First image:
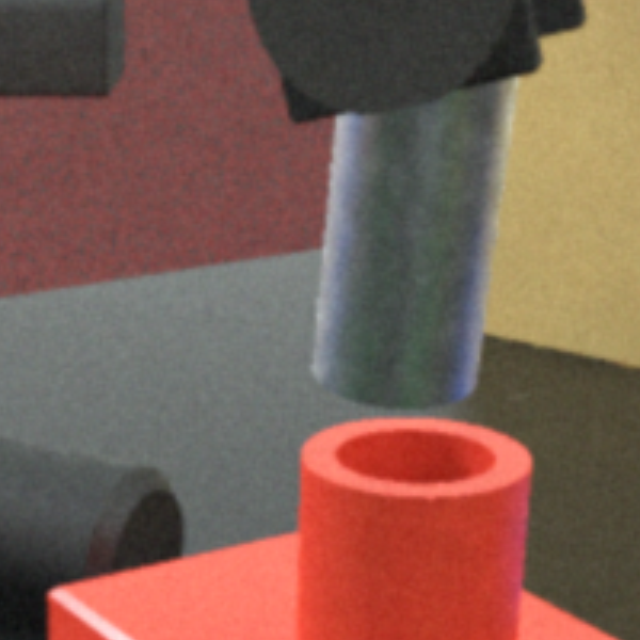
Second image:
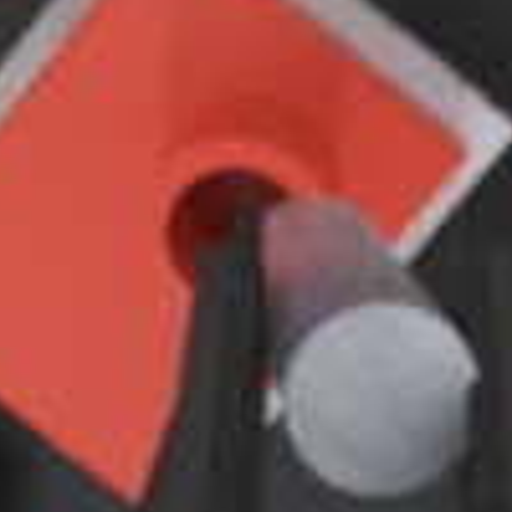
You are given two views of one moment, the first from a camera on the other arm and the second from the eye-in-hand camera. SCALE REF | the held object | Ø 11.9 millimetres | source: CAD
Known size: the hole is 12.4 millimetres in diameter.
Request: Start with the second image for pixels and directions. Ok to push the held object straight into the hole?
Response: No. Tilt the held object's rear end 7° left and 5° toward the bottom of the picture, pivoting on its tip. Shift the held object 7.3 mm left. Then slide it straight in.
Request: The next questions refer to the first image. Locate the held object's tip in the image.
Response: (393, 372)
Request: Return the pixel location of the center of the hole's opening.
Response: (415, 455)
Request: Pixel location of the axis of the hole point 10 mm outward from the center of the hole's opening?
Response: (421, 334)
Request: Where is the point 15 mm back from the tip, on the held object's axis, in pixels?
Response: (416, 182)
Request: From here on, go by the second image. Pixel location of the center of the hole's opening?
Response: (235, 236)
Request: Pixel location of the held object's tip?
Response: (315, 266)
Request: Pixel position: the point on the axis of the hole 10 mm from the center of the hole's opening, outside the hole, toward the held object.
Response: (226, 265)
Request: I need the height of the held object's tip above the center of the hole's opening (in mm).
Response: 9.1 mm
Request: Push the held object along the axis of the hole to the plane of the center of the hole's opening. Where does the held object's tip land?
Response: (319, 239)
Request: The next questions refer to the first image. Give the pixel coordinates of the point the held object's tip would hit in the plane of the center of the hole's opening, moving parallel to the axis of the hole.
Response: (388, 487)
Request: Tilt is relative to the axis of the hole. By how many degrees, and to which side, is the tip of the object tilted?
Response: 3° to the left
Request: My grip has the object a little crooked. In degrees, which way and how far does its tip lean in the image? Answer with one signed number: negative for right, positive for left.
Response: 3°
